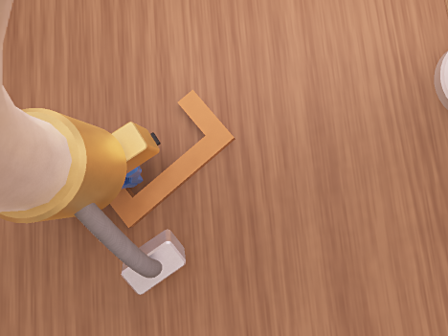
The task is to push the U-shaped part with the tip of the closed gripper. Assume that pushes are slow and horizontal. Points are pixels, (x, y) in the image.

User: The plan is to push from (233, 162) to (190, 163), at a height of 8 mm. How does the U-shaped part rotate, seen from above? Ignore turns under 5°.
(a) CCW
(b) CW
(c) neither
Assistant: a
